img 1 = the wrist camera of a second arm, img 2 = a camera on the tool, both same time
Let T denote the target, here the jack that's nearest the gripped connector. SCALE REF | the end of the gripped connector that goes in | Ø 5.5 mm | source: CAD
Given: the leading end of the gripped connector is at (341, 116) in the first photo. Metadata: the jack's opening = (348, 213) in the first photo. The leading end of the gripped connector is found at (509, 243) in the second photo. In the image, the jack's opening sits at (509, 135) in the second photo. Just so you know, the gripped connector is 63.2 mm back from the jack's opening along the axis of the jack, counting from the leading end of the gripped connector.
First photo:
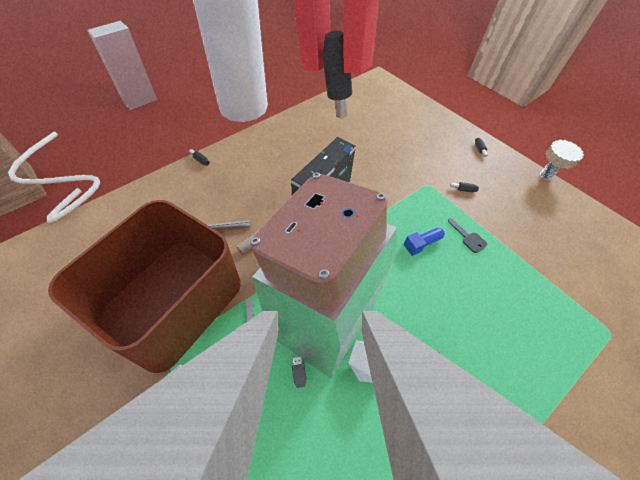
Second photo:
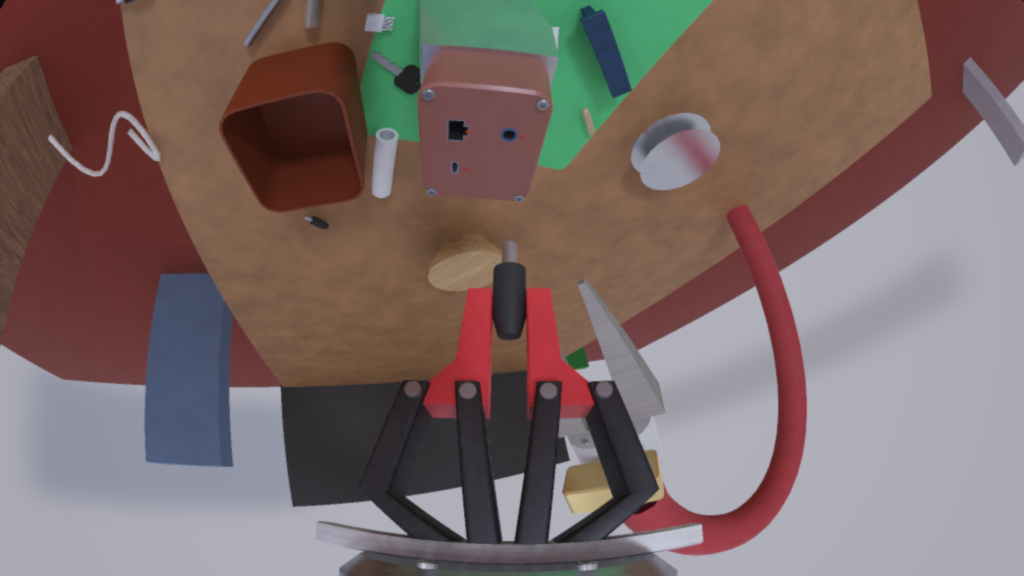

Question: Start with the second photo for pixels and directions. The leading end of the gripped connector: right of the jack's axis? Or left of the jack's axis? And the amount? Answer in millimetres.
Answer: right, 0.7 mm
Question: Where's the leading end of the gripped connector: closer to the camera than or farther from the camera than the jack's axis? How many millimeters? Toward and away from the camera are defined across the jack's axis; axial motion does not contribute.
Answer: closer, 2.4 mm
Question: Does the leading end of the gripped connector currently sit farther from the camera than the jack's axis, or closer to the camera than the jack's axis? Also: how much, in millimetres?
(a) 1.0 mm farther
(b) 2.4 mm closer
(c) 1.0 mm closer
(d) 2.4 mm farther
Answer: b
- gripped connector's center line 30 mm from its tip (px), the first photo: (335, 48)
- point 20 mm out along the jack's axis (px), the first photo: (345, 188)
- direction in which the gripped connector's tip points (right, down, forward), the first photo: [0.14, 0.64, 0.76]
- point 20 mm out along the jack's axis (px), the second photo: (508, 164)
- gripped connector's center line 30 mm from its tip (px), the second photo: (509, 321)
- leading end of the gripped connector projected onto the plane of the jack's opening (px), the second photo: (510, 131)
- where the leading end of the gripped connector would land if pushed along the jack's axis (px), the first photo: (350, 210)
